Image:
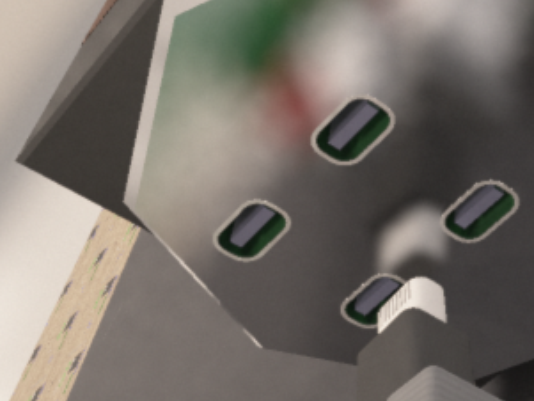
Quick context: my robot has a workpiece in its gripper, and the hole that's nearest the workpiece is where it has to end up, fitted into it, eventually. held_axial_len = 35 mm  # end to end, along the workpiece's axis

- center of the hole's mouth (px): (377, 301)
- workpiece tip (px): (411, 302)
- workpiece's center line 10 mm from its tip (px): (413, 352)
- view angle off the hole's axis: 47°
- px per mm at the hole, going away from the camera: 4.5
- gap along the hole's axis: 3.3 mm
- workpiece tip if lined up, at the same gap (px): (376, 317)
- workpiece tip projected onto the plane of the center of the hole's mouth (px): (411, 286)
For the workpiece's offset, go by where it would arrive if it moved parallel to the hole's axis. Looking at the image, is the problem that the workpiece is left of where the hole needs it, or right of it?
It's right of it.
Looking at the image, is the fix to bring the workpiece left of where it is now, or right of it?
The fix is to bring it left.
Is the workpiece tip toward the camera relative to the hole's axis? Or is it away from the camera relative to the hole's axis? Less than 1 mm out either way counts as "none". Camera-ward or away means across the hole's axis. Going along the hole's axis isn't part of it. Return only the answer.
toward
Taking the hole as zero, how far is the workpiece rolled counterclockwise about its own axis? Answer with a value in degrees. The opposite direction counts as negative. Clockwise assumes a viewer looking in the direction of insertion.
0
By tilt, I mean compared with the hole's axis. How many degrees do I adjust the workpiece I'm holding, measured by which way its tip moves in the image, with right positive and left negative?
3°
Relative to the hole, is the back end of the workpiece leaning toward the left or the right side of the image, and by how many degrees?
Toward the right side, 3 degrees
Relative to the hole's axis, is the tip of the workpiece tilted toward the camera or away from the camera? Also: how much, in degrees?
away, 4°
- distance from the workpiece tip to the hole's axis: 6.1 mm
